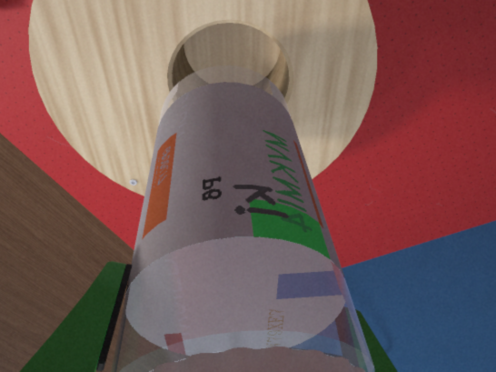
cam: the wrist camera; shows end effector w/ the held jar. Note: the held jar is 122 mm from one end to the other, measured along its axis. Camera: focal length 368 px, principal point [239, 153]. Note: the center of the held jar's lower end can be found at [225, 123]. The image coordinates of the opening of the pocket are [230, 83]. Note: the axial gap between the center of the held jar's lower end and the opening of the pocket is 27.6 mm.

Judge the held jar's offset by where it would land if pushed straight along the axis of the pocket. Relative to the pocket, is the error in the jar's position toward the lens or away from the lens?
Away from the lens

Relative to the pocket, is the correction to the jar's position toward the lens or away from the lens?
Toward the lens

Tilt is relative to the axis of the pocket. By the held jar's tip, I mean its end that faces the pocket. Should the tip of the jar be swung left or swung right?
It should be swung right.

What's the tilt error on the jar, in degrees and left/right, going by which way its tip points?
4° left
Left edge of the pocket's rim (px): [171, 80]
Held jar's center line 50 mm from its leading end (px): [230, 203]
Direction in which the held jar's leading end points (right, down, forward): [-0.07, -0.61, 0.79]
